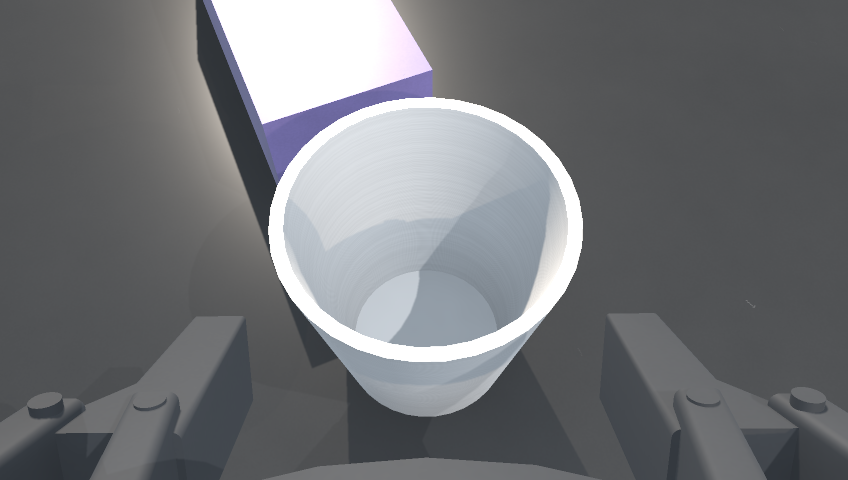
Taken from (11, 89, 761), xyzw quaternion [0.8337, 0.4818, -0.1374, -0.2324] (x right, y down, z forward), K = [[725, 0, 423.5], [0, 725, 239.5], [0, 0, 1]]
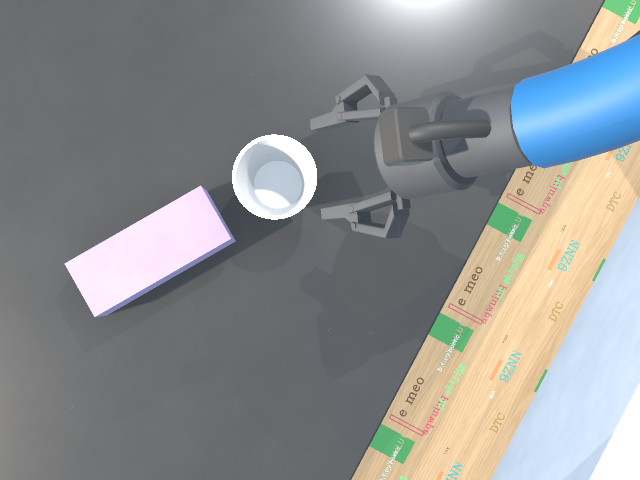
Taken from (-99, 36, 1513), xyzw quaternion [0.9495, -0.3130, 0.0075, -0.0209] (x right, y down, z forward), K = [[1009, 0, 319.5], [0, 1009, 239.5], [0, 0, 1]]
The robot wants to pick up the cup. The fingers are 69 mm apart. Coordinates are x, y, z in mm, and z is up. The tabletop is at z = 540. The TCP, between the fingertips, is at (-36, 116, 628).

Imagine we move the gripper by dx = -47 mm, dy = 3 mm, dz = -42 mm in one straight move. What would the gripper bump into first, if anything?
The cup
